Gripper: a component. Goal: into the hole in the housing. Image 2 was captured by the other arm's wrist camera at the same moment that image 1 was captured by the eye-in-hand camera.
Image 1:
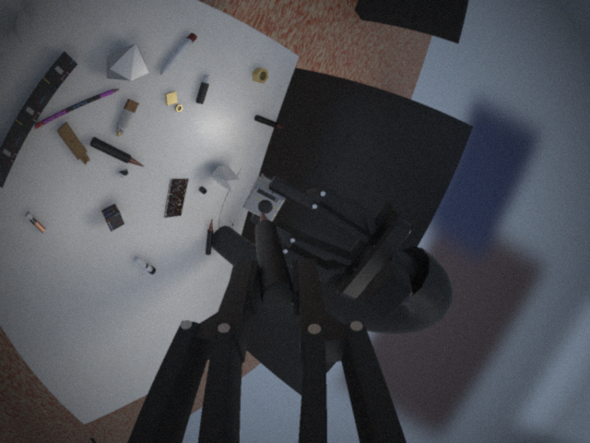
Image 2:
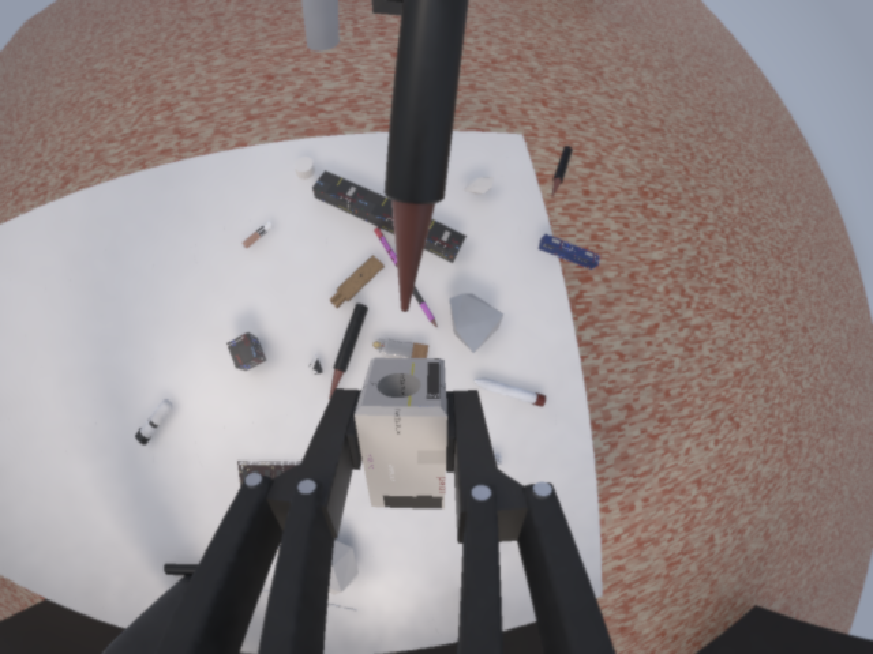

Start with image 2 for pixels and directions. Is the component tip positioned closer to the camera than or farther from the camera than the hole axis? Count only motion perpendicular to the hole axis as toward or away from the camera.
farther
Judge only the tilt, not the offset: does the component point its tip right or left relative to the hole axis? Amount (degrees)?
left, 6°
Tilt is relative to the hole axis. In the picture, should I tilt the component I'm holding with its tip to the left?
No
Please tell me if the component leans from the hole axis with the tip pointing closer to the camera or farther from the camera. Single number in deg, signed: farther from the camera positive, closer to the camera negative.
6
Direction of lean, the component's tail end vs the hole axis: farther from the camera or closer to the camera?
closer
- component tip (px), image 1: (262, 213)
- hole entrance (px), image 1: (265, 206)
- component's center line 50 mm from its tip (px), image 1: (267, 239)
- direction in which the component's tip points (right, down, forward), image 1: [-0.18, -0.33, 0.93]
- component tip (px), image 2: (404, 310)
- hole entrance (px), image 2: (399, 384)
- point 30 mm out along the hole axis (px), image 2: (394, 297)
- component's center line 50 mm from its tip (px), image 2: (420, 132)
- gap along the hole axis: 25.4 mm
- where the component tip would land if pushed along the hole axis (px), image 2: (407, 382)
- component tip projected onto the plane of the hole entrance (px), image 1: (265, 203)
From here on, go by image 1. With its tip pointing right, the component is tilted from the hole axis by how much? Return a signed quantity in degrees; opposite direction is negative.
-7
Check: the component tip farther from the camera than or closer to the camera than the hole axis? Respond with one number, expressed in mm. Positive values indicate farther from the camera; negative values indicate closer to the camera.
-3.0
